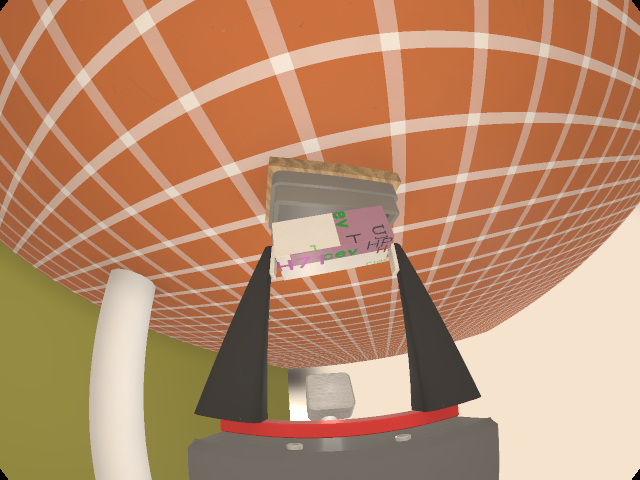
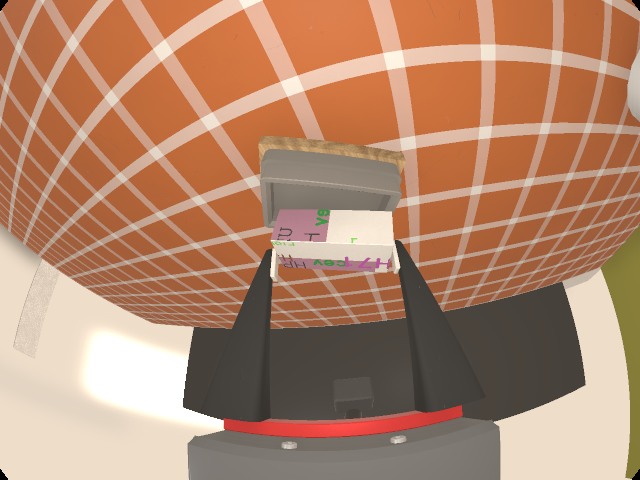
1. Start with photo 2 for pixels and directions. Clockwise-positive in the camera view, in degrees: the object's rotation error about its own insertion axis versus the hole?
-14°
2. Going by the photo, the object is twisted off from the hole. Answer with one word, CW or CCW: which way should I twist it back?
CW
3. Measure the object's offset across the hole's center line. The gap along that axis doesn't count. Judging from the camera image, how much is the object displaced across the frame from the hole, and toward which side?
4.0 mm toward the right
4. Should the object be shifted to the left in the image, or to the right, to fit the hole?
It should be shifted to the left.
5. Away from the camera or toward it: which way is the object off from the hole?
away
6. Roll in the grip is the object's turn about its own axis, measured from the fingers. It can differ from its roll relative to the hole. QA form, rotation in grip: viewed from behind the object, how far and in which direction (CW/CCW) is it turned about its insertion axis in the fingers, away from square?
2° CCW
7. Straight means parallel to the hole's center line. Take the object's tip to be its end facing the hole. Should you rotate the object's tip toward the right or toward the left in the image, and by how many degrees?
Toward the left, 6°
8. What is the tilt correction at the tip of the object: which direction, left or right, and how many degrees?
Left, 6°
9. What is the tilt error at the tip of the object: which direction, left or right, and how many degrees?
Right, 6°
